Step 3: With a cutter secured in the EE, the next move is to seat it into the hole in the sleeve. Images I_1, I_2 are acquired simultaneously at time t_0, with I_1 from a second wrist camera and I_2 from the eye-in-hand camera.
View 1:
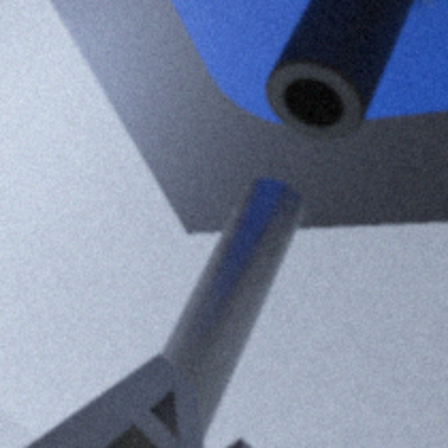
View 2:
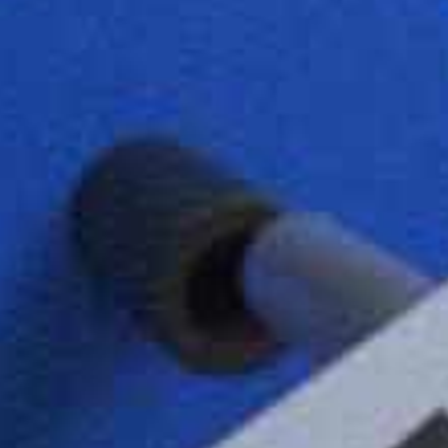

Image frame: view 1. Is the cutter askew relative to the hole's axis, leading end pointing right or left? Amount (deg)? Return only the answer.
0 degrees

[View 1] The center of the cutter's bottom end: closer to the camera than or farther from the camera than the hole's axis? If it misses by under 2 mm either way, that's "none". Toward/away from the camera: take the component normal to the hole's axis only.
Farther

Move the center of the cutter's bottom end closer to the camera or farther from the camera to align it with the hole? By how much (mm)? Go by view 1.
3.6 mm closer

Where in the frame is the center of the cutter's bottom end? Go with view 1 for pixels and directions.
(275,197)

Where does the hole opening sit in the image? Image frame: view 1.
(313,103)

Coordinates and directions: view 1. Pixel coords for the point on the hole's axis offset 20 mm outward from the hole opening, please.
(249,235)

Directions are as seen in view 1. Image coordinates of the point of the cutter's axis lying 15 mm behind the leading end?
(223,308)

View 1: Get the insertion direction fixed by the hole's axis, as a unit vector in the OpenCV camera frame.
[0.40, -0.61, 0.68]

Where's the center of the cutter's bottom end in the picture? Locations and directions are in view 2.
(295,268)

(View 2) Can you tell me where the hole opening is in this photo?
(238,288)

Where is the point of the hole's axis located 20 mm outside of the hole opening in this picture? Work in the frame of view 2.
(345,375)

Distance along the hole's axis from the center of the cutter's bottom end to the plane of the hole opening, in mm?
11.2 mm

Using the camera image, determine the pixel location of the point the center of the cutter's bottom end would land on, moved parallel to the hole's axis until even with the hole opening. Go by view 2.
(239,228)

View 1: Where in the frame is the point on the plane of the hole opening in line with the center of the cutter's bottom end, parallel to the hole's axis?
(309,127)
